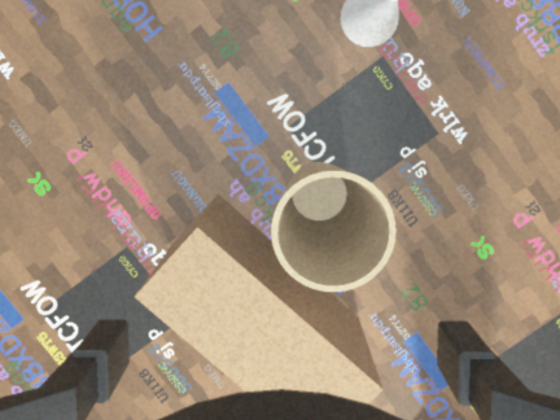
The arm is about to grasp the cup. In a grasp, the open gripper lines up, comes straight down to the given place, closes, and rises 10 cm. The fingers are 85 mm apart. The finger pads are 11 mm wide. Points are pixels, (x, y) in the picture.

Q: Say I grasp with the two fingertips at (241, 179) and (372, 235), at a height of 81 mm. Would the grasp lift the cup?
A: No
